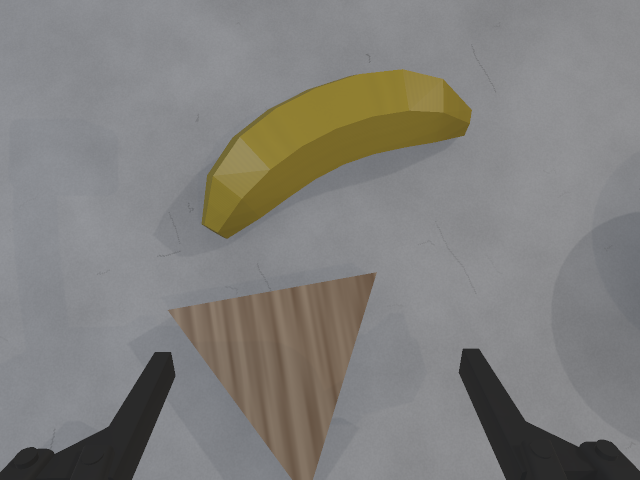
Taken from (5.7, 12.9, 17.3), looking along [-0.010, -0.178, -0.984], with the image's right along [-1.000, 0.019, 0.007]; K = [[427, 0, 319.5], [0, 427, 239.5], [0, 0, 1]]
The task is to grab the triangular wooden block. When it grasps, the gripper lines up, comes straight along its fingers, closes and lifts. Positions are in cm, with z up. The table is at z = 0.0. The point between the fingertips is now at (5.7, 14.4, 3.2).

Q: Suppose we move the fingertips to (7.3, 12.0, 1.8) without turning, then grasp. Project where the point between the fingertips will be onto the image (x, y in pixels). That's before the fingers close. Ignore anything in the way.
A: (271, 291)

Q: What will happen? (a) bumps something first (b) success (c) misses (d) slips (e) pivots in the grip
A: d
